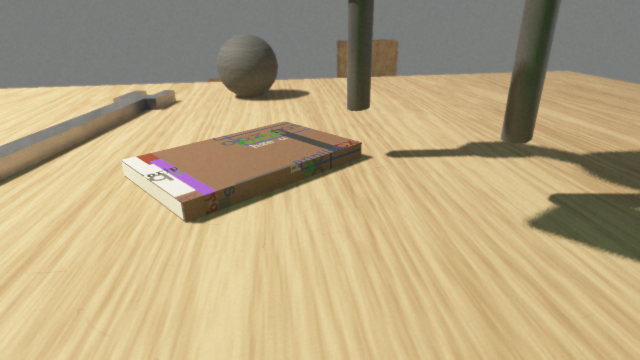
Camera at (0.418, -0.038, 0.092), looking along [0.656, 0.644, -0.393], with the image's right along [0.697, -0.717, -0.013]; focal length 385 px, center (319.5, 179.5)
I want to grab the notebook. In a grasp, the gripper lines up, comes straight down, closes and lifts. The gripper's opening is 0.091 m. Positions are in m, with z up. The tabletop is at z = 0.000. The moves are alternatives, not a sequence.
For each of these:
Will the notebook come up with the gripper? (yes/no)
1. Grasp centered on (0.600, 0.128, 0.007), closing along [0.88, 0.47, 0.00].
no
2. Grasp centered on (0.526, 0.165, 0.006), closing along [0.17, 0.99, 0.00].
yes
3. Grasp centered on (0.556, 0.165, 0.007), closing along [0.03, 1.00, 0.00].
yes
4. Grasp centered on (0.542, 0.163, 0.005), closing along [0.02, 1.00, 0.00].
yes
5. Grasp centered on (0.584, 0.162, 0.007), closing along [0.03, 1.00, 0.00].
yes
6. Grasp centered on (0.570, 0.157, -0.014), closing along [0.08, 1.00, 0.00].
no
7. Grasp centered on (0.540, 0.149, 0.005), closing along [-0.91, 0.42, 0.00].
no
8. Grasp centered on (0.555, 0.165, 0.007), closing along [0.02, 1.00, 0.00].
yes
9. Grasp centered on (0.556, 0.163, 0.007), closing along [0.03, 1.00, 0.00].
yes
